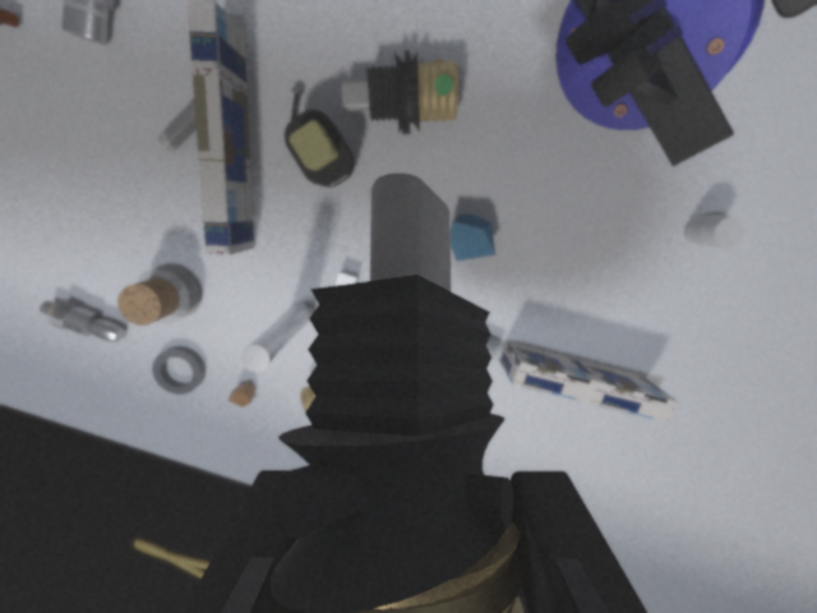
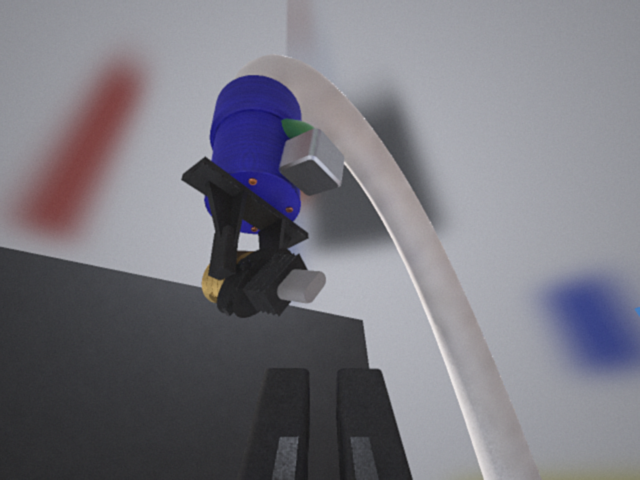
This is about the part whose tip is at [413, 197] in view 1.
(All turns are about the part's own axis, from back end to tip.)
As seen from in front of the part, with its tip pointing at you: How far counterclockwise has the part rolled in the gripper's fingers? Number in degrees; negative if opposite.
-28
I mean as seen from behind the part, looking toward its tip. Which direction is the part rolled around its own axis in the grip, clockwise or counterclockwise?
Counterclockwise
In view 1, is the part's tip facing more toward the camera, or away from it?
Away
